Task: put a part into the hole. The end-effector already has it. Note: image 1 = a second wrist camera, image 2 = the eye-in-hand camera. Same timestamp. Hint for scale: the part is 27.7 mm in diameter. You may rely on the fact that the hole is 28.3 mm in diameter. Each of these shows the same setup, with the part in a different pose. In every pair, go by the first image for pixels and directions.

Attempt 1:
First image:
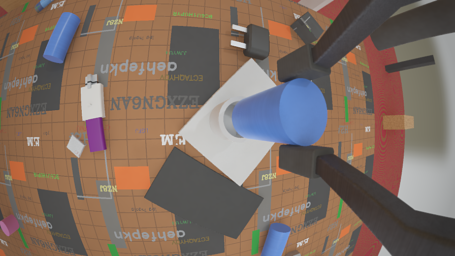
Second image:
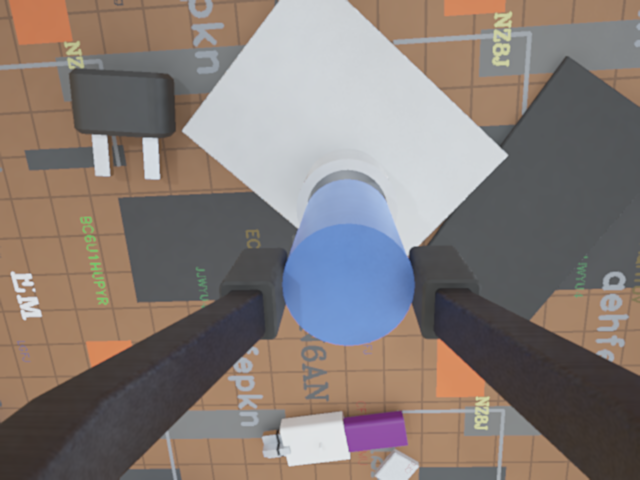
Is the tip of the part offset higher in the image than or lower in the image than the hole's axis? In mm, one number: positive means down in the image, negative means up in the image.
0
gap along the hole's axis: 18 mm

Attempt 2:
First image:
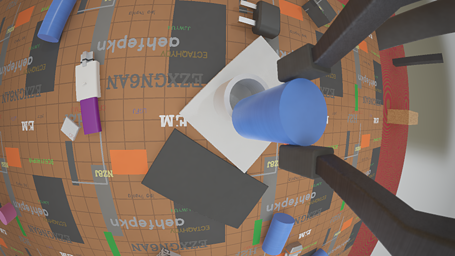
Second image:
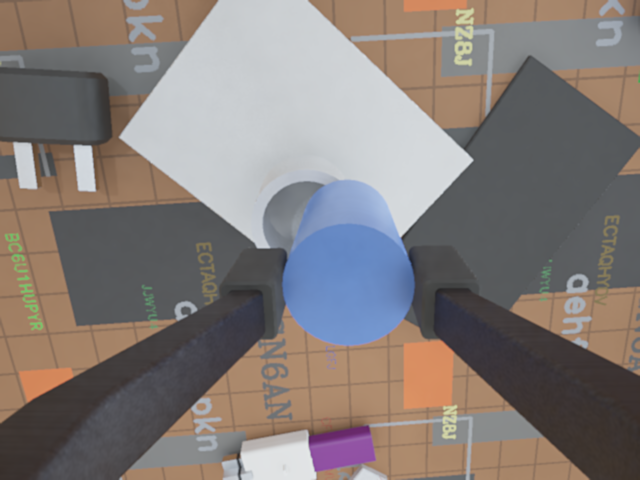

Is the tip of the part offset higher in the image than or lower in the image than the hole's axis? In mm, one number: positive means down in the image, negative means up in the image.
13
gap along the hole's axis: 3 mm

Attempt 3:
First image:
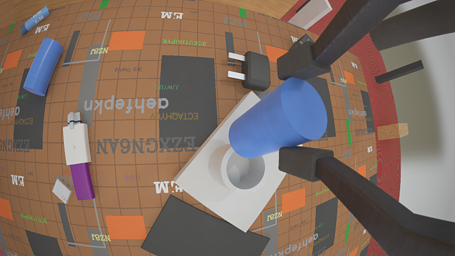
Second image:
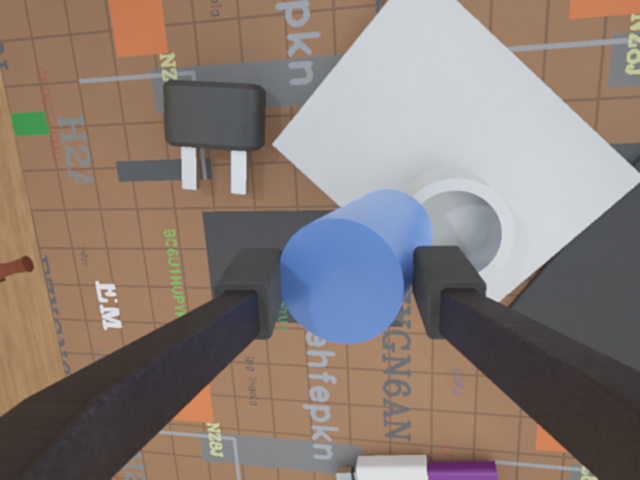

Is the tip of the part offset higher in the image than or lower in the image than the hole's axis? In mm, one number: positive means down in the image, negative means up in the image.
-20
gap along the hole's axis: 3 mm
